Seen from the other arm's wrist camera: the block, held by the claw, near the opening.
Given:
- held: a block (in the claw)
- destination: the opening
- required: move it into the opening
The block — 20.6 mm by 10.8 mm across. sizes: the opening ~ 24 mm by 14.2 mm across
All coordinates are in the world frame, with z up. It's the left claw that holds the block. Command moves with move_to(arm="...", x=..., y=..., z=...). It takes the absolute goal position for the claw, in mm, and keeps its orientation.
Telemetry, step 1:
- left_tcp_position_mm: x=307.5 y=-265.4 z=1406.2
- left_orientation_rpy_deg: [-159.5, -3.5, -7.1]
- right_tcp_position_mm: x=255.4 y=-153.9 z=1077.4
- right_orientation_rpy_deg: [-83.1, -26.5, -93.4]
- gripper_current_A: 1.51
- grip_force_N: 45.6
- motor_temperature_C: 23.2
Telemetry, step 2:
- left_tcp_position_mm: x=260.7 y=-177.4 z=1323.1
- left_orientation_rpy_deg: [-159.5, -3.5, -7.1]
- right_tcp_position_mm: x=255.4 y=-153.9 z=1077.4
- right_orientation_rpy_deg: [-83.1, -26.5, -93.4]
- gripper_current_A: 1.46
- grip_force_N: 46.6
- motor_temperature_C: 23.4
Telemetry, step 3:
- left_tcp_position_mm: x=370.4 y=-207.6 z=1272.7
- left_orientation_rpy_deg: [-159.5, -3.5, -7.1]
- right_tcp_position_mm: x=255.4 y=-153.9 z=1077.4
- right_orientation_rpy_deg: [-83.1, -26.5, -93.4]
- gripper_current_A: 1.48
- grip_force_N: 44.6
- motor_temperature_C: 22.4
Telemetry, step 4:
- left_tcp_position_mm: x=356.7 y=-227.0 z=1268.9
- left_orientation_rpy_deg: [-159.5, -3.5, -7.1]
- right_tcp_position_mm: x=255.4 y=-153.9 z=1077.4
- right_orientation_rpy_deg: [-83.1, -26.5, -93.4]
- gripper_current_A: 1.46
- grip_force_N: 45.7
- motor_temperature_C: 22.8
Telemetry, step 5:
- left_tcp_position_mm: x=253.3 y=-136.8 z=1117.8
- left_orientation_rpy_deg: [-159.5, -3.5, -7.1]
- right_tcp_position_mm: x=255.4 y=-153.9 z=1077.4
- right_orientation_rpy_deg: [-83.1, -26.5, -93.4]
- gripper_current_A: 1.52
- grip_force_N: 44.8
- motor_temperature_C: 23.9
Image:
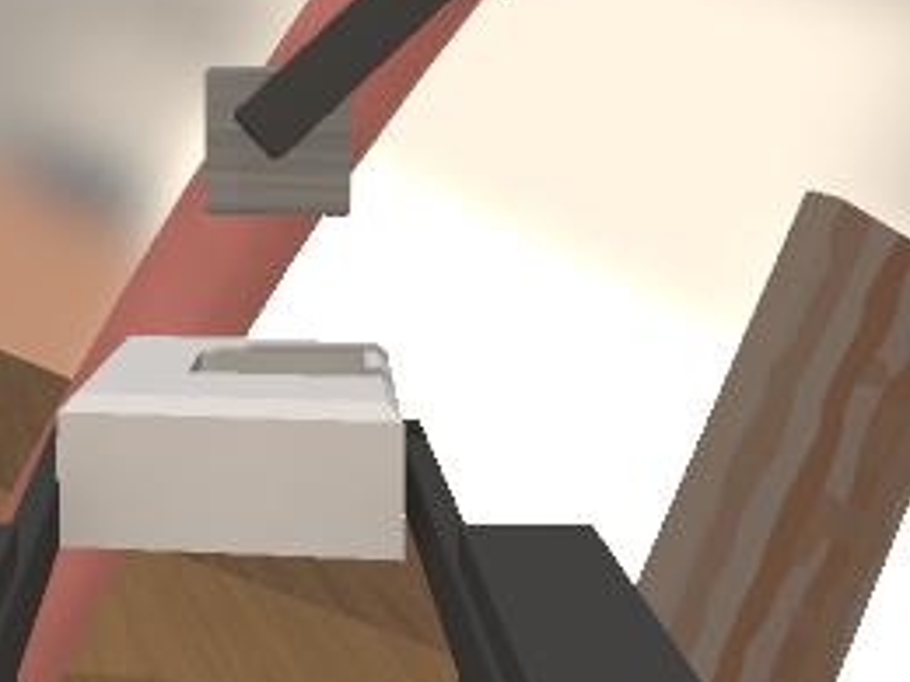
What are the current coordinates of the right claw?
x=255.4 y=-153.9 z=1077.4
